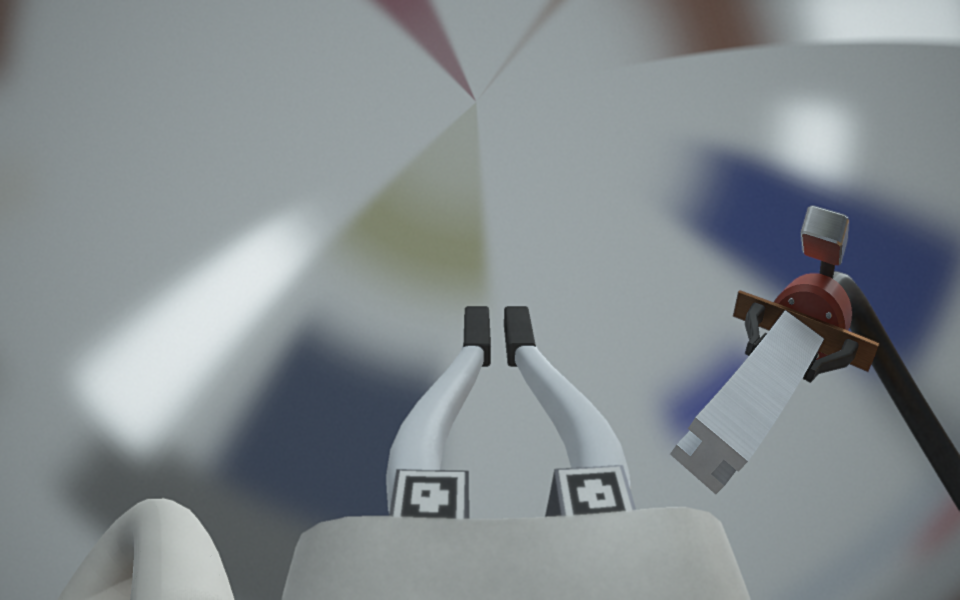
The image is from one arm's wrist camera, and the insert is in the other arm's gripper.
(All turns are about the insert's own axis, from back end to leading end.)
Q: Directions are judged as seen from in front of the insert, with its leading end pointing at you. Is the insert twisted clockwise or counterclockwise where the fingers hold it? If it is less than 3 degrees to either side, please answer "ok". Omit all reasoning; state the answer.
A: clockwise

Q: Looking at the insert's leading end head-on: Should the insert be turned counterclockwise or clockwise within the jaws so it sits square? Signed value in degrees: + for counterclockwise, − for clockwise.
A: 15.7

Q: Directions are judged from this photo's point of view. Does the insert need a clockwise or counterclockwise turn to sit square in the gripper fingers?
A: counterclockwise

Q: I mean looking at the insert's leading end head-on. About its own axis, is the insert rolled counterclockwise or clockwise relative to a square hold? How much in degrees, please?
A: clockwise, 15.7 degrees
